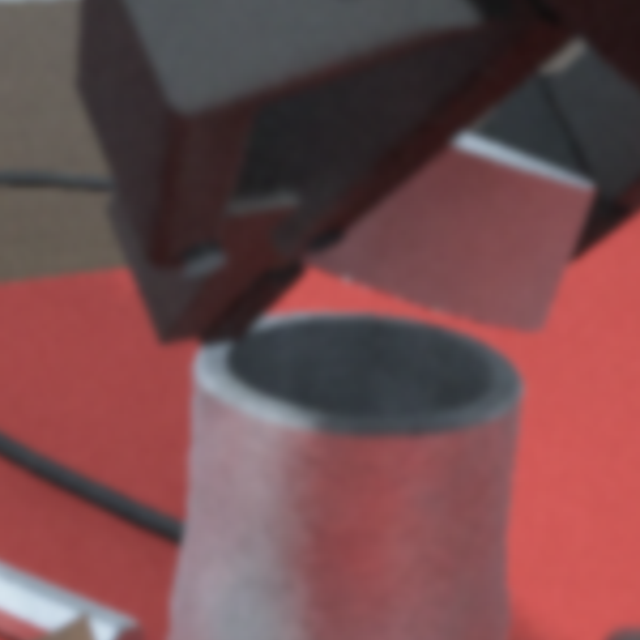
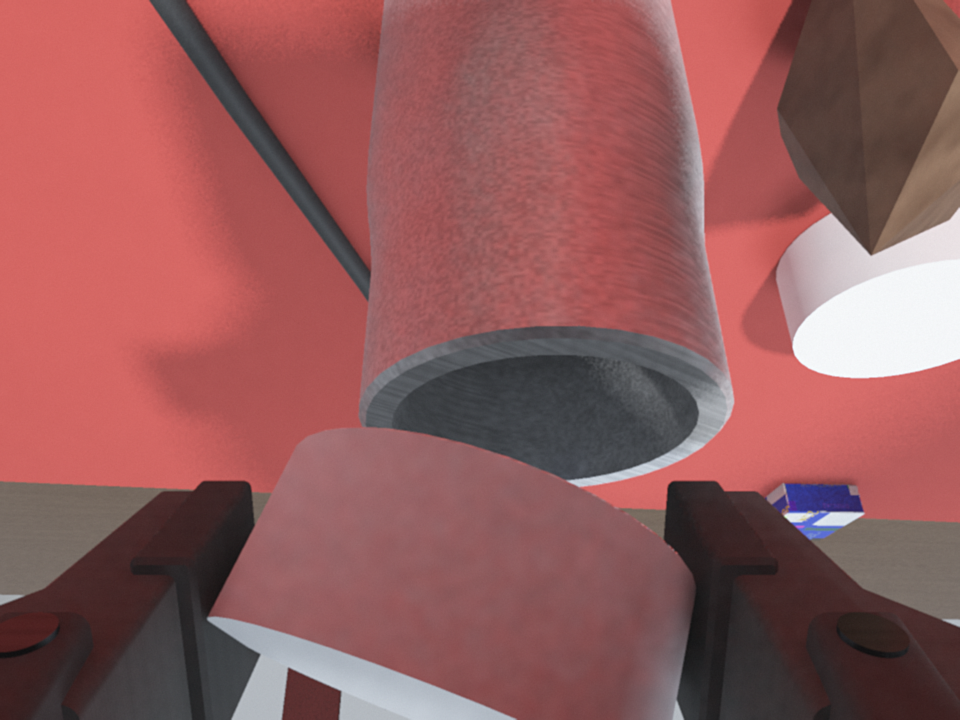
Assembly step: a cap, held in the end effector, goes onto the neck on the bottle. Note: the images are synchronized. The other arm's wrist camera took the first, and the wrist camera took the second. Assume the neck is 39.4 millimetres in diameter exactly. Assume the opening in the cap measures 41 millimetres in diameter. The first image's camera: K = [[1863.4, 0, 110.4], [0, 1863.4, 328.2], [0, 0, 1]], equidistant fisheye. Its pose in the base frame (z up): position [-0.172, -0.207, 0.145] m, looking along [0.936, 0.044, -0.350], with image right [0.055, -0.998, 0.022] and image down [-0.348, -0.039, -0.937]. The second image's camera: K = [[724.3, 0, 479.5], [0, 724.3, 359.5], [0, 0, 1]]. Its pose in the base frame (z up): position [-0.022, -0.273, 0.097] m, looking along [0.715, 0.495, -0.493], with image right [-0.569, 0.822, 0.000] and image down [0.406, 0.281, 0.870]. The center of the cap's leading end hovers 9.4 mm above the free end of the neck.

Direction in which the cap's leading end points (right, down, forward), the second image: [0.32, -0.81, 0.49]
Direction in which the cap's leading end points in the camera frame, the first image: [-0.31, 0.93, 0.20]

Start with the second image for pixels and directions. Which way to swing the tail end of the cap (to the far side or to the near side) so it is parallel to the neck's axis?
Far side
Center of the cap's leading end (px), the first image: [372, 266]
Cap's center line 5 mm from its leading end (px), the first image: [385, 227]
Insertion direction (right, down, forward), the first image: [-0.02, 0.94, 0.35]
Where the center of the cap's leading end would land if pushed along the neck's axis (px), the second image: [485, 452]
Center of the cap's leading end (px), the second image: [485, 534]

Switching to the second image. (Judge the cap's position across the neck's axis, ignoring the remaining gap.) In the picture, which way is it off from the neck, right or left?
left
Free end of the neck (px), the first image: [360, 364]

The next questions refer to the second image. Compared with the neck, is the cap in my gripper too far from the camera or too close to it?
It's too far from the camera.

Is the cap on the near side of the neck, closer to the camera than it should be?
No
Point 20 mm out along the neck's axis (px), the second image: [552, 626]

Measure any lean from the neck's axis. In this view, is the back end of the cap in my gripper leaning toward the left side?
Yes

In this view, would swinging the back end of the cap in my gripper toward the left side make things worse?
Yes
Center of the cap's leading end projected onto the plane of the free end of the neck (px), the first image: [367, 338]
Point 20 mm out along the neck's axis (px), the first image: [371, 202]
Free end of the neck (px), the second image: [543, 429]
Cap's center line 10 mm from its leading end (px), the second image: [453, 625]

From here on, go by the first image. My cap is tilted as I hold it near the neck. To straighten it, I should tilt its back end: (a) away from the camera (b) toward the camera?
b

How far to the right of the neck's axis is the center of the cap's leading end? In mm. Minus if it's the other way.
1
